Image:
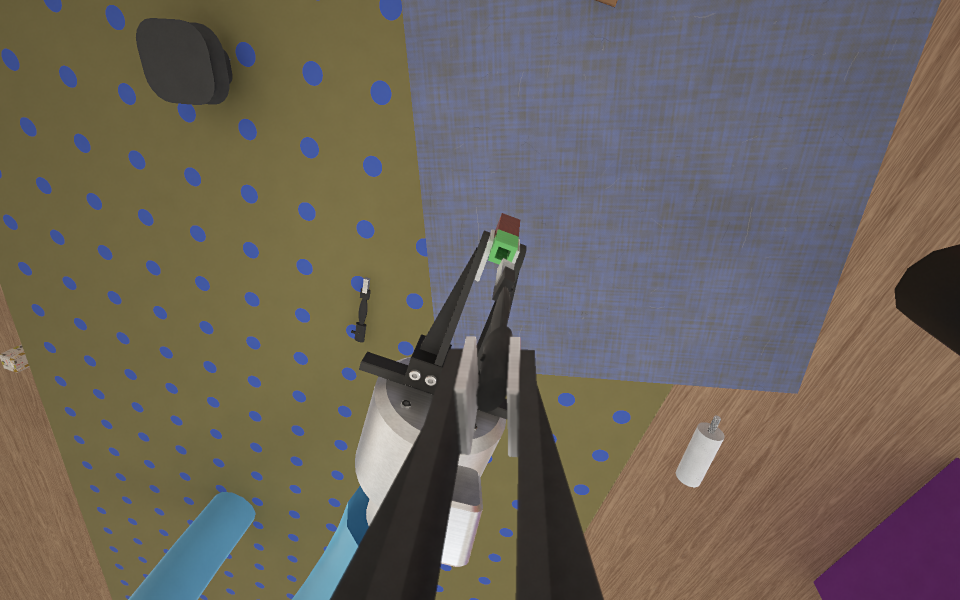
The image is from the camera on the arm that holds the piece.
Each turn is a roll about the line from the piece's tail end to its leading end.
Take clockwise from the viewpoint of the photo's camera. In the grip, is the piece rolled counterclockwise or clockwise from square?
Clockwise
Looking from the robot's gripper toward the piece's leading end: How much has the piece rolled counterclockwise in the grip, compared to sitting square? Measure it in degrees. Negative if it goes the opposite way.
-28.3
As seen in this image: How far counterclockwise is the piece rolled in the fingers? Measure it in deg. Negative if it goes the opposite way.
-28.3
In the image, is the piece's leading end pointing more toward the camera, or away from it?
Away
